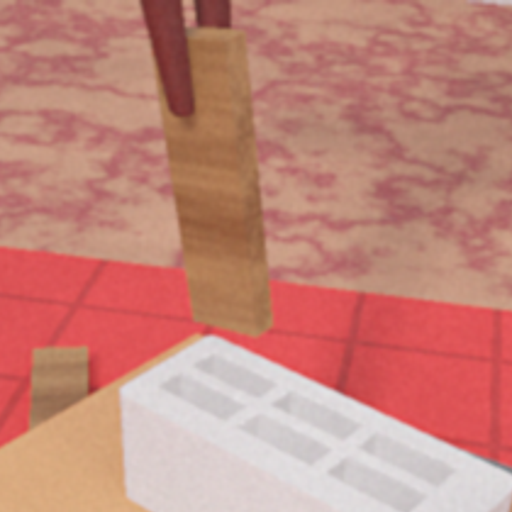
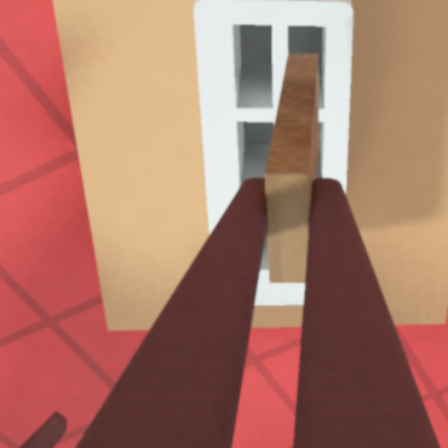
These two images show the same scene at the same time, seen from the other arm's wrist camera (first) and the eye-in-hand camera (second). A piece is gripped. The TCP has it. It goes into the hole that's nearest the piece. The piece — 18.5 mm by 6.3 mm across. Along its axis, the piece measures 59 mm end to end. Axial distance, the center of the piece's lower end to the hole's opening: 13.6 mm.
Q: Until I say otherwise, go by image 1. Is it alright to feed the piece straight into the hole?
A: No. Tilt the piece's rear end 8° right and 3° to the near side, pivoting on its tip. Move the piece 0.9 mm right. Then guide it straight in.
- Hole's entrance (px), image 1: (235, 374)
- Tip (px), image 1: (232, 323)
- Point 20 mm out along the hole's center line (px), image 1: (237, 297)
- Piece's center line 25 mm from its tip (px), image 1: (219, 214)
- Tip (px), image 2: (303, 96)
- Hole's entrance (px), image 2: (307, 68)
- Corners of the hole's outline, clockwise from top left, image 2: (288, 25), (327, 26), (325, 109), (288, 109)
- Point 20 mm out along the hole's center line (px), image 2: (308, 112)
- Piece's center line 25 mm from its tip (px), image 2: (298, 141)
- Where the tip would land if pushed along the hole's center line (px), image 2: (303, 67)
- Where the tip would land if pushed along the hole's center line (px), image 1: (231, 375)

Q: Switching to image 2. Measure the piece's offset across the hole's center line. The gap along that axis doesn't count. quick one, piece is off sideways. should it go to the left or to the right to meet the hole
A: to the right

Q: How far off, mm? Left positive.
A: 0.9 mm
